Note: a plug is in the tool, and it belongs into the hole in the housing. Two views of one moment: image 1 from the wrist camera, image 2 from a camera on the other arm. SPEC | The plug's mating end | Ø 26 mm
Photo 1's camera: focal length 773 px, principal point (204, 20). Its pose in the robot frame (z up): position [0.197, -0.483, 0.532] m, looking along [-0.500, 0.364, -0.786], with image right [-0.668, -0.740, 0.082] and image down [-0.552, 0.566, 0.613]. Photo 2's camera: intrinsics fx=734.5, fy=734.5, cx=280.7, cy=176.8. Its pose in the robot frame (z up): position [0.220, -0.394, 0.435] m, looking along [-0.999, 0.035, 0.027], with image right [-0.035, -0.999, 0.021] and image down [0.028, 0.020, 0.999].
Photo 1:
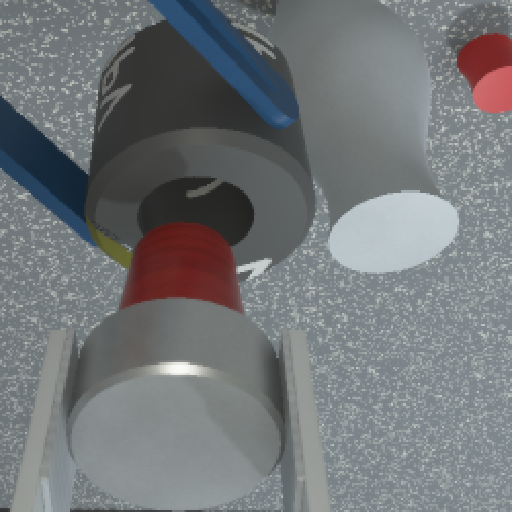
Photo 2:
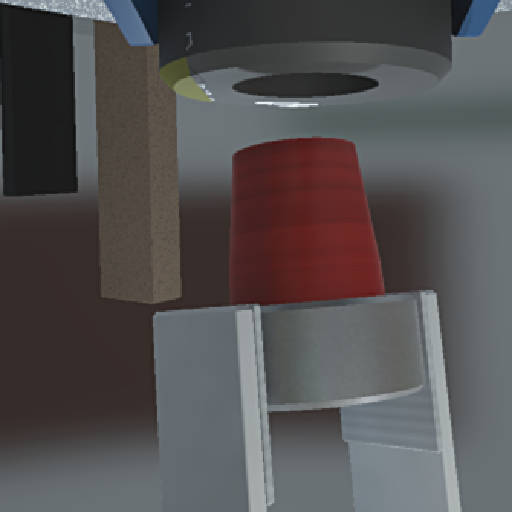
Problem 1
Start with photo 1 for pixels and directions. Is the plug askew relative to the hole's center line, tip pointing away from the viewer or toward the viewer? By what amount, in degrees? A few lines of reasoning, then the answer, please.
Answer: If it were straight, the plug would be seen about 52° from end-on
It's seen about 44° from end-on
Its rear end leans 52 - 44 = 8° toward the viewer, so its tip points away from the viewer
Answer: 8° away
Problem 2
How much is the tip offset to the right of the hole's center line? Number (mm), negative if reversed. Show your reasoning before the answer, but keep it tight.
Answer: Tip at (183, 262), hole at (196, 217)
Gap along the axis ≈ 12.0 mm
Pushed straight in, it lands at (182, 218)
Its miss has a component of 13.4 px to the left
Scale that way ≈ 4.45 px/mm
Offset = 13.4 / 4.45 = 3.0 mm
Answer: -3.0
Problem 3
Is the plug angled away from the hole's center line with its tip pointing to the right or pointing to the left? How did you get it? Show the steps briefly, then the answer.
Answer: Tip at (183, 262)
30 mm back along its center line: (178, 384)
If it were straight, that would be at (185, 400)
The difference has a component of 6.7 px to the left
At about 5.6 px/mm, that's 6.7 / 5.6 = 1.2 mm
Its rear end leans asin(1.2 / 30) = 2° that way, so its tip points to the right
Answer: right
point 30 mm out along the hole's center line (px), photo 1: (200, 339)
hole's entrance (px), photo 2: (305, 86)
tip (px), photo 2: (293, 152)
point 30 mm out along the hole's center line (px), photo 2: (308, 253)
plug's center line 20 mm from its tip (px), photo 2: (304, 265)
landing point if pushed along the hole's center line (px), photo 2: (292, 85)
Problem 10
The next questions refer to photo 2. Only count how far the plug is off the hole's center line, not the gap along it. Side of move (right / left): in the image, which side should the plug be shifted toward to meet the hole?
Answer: Right
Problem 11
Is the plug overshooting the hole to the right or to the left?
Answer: left
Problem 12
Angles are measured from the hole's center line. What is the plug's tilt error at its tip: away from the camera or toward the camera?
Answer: The tip is off by 8° away from the camera.
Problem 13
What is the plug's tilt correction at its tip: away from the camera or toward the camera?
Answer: The tip needs 8° toward the camera.
